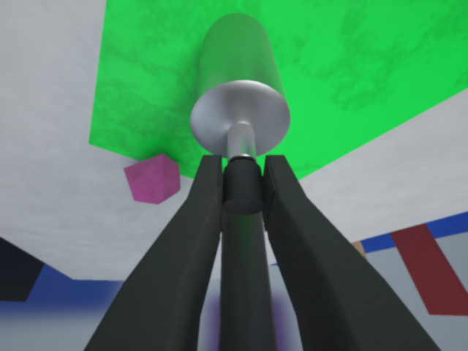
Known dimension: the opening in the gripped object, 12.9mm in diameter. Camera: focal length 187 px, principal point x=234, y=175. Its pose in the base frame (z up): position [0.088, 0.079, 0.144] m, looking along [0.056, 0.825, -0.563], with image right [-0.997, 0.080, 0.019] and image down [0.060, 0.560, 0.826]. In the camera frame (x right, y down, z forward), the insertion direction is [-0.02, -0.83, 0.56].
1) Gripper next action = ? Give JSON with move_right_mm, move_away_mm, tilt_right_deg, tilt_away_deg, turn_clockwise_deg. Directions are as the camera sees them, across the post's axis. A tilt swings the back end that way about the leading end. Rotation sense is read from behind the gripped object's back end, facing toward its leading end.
{"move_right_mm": 0.0, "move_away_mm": 0.1, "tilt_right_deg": 1, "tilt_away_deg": 0, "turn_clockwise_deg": 0}

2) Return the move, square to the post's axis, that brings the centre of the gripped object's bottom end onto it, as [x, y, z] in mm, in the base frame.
[0.0, 0.1, 0.0]

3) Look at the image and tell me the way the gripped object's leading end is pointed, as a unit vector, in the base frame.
[-0.01, 0.00, -1.00]
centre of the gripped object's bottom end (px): x=242, y=171
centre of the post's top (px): x=242, y=164
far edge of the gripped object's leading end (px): x=242, y=181
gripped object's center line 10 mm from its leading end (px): x=243, y=193
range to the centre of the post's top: 7.8 cm
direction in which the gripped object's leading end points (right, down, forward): [-0.01, -0.82, 0.57]
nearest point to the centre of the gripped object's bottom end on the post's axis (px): x=242, y=171
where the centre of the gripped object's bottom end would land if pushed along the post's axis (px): x=242, y=164
